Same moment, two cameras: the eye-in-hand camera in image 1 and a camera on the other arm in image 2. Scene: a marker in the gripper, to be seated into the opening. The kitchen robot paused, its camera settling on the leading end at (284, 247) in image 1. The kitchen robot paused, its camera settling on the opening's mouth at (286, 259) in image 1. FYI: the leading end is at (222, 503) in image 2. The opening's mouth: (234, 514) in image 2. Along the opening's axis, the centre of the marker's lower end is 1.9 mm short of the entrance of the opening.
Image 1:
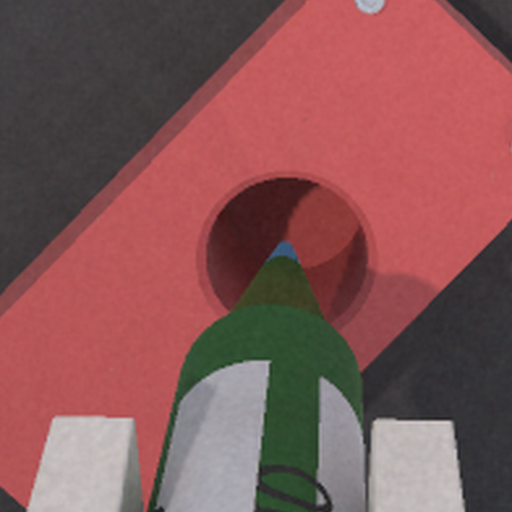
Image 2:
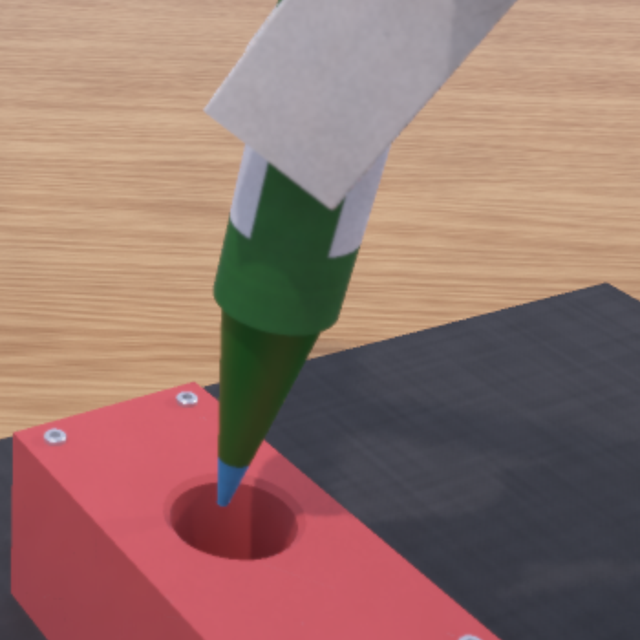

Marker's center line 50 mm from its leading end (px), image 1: (264, 452)
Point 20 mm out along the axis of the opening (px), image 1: (280, 311)
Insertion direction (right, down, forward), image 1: [-0.04, -0.10, 0.99]
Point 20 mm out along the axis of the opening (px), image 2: (249, 412)
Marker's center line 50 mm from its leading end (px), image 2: (295, 225)
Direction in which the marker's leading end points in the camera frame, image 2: [-0.12, 0.76, 0.63]
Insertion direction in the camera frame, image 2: [-0.03, 0.79, 0.62]
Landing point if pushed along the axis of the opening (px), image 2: (221, 512)
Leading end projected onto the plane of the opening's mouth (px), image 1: (285, 243)

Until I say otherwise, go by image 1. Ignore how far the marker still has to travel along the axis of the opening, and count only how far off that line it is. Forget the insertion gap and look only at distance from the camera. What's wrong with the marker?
Too close to the camera.

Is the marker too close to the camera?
Yes.

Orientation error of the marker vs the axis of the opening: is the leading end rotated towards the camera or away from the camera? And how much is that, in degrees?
Towards, 5 degrees

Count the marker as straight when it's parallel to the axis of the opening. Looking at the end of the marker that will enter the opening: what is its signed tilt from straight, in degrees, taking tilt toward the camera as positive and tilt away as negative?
5°
